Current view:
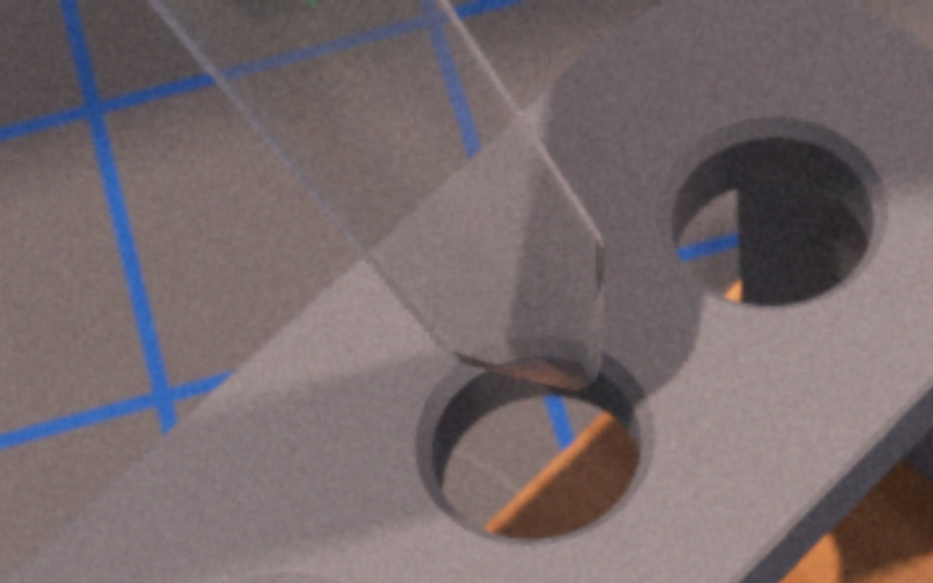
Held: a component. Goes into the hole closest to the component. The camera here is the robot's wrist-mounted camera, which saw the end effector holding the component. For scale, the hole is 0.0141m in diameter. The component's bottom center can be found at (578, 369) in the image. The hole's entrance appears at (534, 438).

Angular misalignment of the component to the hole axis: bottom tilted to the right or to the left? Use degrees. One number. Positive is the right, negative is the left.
16.5
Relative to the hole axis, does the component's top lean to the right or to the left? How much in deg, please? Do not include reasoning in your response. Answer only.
16.5° left
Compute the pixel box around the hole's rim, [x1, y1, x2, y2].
[430, 348, 639, 532]
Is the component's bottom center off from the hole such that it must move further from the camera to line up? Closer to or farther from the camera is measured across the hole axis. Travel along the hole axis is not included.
No
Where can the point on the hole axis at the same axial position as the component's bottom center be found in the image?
(530, 418)
